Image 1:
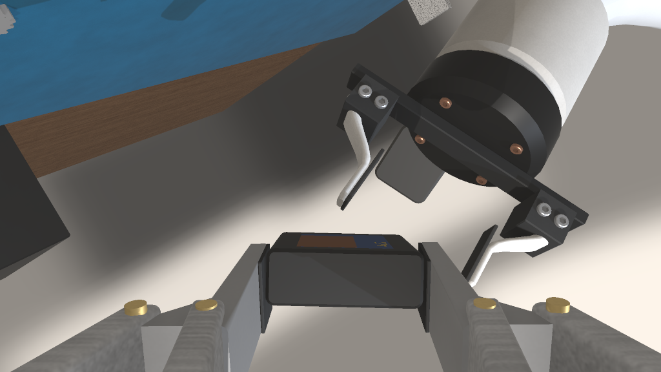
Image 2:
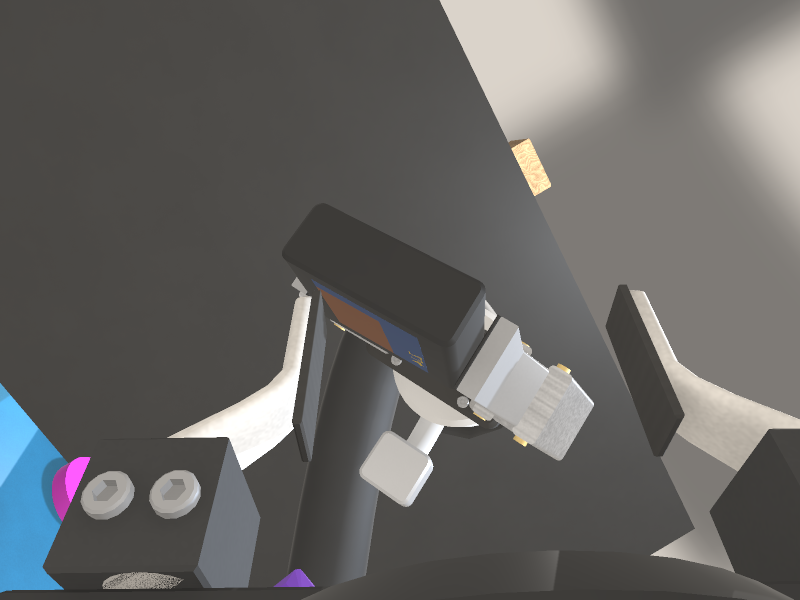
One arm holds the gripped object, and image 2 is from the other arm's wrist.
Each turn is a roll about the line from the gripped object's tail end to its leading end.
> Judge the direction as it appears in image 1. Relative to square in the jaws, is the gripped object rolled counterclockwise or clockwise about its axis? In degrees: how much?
2° clockwise

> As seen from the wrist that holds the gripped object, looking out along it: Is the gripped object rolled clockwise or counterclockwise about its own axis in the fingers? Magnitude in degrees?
2° clockwise

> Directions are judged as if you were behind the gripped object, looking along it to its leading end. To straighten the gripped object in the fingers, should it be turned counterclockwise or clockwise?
counterclockwise

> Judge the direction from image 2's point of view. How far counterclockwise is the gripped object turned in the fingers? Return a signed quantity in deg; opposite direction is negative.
2
